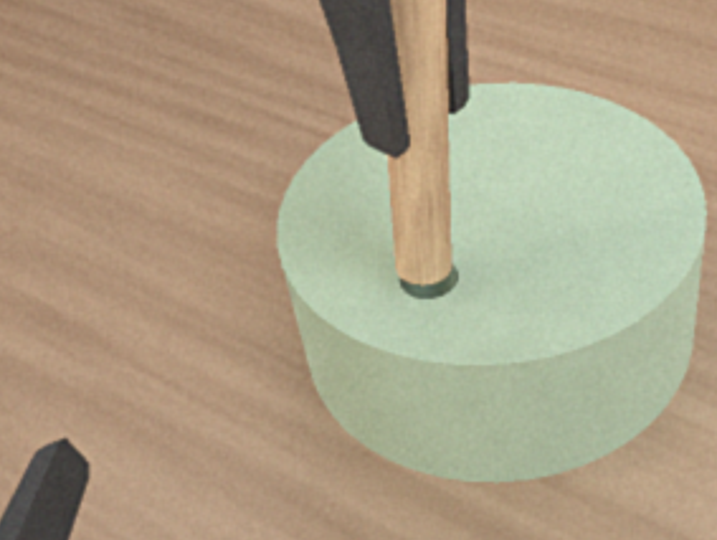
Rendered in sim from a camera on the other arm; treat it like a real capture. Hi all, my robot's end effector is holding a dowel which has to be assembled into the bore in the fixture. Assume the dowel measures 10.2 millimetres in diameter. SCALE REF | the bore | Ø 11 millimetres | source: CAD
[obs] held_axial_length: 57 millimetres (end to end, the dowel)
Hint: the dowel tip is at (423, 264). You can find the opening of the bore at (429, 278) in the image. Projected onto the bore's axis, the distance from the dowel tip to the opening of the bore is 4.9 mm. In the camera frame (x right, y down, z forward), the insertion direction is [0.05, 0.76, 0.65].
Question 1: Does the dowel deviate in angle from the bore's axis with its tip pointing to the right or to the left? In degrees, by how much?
4 degrees left
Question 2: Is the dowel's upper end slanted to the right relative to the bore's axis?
Yes
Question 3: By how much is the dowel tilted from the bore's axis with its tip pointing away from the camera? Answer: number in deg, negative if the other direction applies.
1
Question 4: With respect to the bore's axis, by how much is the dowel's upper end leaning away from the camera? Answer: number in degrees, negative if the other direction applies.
-1
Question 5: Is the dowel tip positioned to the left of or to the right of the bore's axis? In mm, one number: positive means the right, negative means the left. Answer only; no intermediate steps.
-1
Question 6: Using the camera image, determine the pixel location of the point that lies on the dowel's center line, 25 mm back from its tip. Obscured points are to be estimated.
(418, 154)
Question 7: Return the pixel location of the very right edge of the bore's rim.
(458, 273)
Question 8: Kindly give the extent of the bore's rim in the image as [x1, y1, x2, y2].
[399, 257, 458, 299]
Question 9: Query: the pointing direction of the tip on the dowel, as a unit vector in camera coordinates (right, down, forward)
[-0.01, 0.76, 0.65]
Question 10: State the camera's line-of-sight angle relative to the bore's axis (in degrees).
46
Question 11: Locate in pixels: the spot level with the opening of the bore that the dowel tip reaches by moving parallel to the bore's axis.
(426, 283)
